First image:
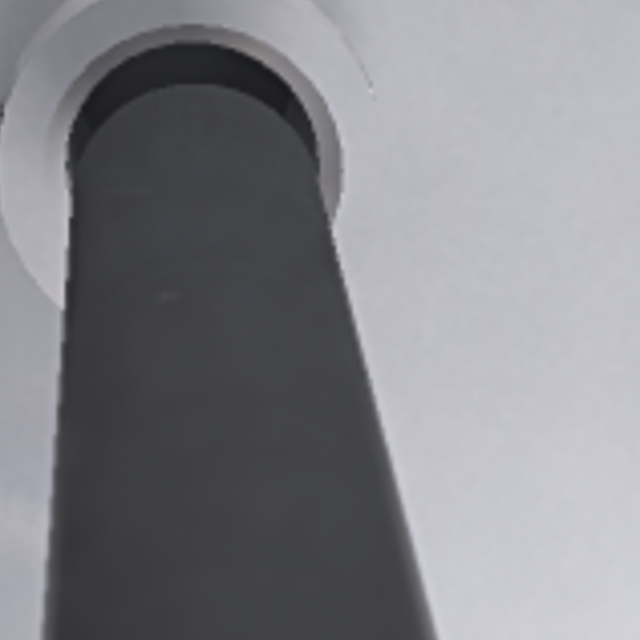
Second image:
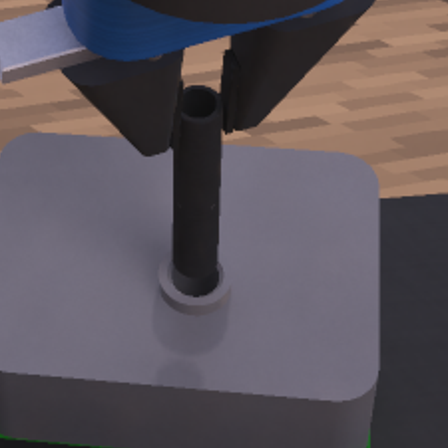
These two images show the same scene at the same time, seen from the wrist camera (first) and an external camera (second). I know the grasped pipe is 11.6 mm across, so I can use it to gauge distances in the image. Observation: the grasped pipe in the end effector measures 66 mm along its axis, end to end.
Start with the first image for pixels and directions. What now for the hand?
It's lined up and straight, so guide it straight in.
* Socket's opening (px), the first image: (193, 173)
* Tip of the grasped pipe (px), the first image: (196, 206)
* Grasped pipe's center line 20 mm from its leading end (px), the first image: (209, 346)
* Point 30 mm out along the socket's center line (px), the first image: (213, 380)
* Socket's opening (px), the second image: (195, 274)
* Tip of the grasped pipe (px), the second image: (195, 259)
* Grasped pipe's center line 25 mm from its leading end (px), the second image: (196, 204)
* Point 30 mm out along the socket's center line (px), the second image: (196, 208)
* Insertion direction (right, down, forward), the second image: [0.10, 0.66, 0.74]
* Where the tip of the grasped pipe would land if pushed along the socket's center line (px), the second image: (194, 273)
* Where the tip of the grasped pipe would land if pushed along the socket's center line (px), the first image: (192, 168)
